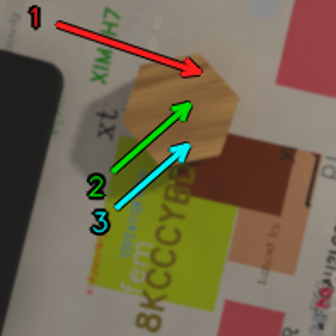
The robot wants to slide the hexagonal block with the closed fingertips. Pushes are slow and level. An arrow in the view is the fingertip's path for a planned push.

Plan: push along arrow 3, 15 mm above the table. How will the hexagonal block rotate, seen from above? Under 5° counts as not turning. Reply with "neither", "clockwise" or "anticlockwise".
anticlockwise
